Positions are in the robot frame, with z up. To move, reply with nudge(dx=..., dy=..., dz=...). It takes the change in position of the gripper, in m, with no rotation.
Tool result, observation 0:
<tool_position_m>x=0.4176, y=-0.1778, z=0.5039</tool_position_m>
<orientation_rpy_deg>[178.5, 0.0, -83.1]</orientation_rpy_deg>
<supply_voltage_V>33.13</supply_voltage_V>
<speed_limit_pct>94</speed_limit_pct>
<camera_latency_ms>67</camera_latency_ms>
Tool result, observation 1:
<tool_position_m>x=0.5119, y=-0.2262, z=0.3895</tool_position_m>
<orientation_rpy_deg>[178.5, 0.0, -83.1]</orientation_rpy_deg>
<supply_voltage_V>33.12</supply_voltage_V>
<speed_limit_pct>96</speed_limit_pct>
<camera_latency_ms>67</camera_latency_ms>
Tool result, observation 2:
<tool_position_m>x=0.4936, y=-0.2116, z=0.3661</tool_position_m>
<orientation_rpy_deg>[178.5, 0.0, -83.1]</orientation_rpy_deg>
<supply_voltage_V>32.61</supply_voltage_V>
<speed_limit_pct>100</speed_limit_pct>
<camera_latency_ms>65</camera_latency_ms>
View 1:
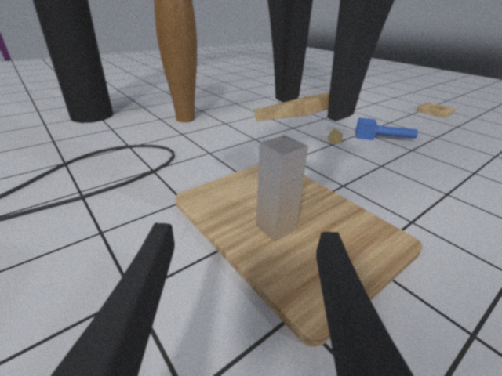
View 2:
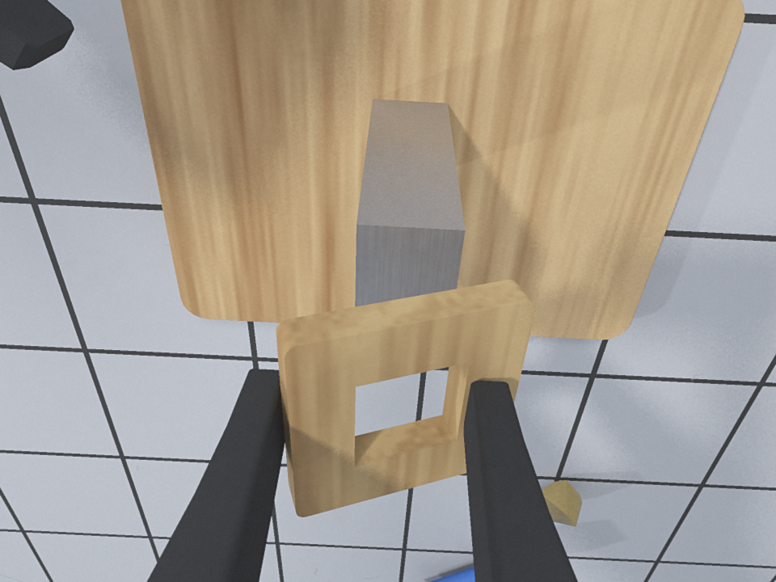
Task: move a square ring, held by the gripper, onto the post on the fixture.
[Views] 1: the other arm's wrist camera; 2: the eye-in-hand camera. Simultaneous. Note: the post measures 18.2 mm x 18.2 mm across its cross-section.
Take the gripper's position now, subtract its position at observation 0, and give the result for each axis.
x=0.0760, y=-0.0338, z=-0.1378
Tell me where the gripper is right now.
x=0.4936, y=-0.2116, z=0.3661
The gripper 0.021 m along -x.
nudge(dx=-0.0210, dy=0.0000, dz=0.0000)
